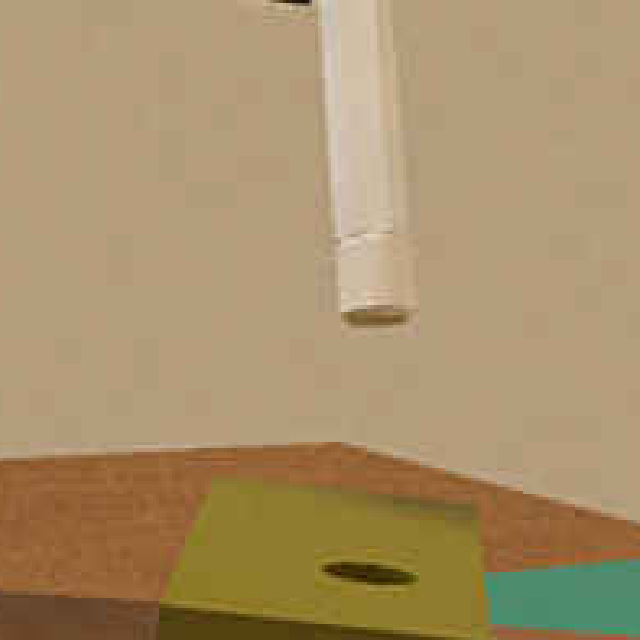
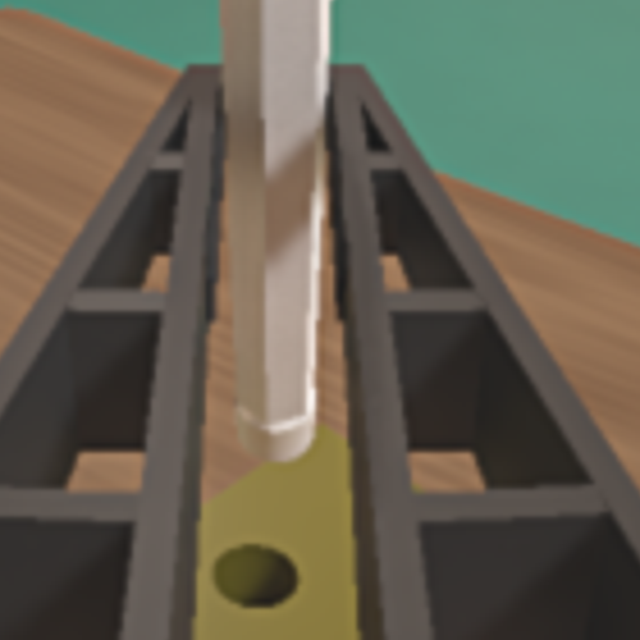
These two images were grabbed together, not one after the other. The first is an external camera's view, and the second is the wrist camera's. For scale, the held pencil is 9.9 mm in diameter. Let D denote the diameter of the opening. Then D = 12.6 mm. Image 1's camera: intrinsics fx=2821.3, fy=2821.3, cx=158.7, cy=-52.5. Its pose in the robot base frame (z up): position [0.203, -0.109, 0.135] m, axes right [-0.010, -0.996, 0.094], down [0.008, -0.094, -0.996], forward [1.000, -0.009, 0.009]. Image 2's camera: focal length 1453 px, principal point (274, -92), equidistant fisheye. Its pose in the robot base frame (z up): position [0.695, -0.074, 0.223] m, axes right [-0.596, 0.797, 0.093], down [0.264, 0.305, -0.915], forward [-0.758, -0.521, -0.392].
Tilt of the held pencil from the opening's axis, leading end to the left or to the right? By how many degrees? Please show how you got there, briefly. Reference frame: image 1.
Leading end at (378, 321)
30 mm back along its center line: (362, 103)
If it were straight, that would be at (399, 95)
The difference has a component of 36.9 px to the left
At about 7.47 px/mm, that's 36.9 / 7.47 = 4.9 mm
Its rear end leans asin(4.9 / 30) = 9° that way, so its leading end points to the right
=> Right, 9 degrees
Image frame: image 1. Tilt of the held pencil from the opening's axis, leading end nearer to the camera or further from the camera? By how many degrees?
Nearer, 18 degrees
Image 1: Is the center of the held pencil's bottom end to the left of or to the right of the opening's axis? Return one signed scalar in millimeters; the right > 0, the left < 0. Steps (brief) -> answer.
Leading end at (378, 321), opening at (369, 573)
Gap along the axis ≈ 32.9 mm
Pushed straight in, it lands at (355, 568)
Its miss has a component of 14.4 px to the left
Scale that way ≈ 7.61 px/mm
Offset = 14.4 / 7.61 = 1.9 mm
=> -1.9
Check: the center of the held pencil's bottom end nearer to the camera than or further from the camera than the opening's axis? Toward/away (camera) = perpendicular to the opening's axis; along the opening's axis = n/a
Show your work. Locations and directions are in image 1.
Image 1: leading end at (378, 321), opening at (369, 573)
Image 2: leading end at (275, 431), opening at (255, 576)
Let g be the gap along the axis, d the offset away from image 1's camera, and s the offset to the right in image 1
s ≈ -1.9 mm
In image 1 it looks 32.7 mm out along the axis: 0.98 g + 0.2 d = 32.7
In image 2 it looks 19.1 mm out along the axis: 0.65 g - 0.6 d + 0.46 s = 19.1
Solving: g = 32.9 mm, d = 2.3 mm
=> Further
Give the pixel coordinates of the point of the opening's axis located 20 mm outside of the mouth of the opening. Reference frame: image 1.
(383, 422)
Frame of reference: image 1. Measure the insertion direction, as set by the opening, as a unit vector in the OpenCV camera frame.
[-0.09, 1.00, -0.01]
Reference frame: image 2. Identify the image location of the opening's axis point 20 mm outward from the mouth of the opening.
(268, 482)
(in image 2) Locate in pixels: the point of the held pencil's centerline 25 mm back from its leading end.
(275, 335)
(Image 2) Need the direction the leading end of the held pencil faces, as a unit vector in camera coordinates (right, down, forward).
[0.00, 0.73, 0.68]
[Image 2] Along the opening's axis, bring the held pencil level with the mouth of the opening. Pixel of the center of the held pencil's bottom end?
(253, 591)
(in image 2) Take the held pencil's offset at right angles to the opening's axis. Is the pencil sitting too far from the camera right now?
No
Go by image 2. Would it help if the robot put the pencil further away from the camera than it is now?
Yes
